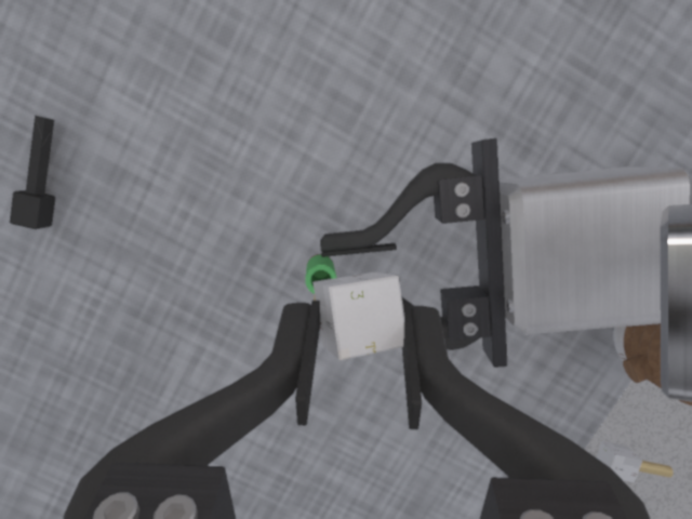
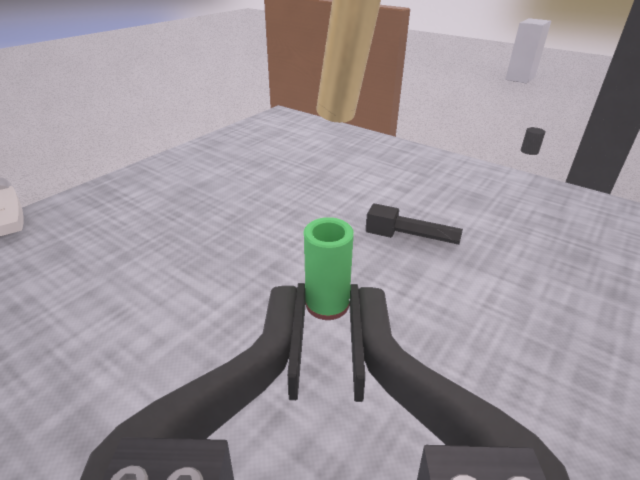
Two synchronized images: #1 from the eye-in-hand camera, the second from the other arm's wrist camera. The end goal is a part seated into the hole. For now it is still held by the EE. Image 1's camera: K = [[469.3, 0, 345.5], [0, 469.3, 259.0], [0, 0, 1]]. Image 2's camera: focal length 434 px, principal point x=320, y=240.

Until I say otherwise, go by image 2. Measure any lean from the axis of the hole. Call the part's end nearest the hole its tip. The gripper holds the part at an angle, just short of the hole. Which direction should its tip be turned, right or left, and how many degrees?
Right, 8 degrees
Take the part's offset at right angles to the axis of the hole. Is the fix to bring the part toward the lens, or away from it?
Away from the lens, 1.0 mm.
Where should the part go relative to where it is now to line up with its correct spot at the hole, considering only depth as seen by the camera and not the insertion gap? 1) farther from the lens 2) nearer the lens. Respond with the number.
1
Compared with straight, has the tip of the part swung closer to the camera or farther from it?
farther
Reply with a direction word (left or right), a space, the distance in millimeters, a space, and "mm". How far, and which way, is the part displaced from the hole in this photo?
right 1.0 mm
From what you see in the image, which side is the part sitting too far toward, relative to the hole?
The right
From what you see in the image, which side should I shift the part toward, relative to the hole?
The left
